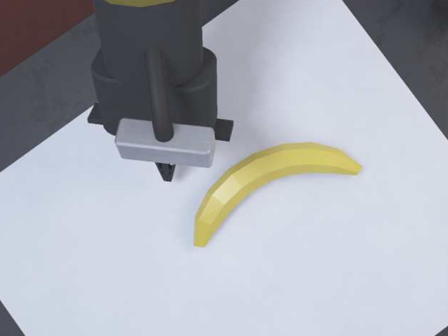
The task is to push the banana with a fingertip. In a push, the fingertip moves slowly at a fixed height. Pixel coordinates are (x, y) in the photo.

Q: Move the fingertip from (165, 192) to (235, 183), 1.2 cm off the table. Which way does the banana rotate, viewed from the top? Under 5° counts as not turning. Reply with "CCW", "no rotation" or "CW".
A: CCW
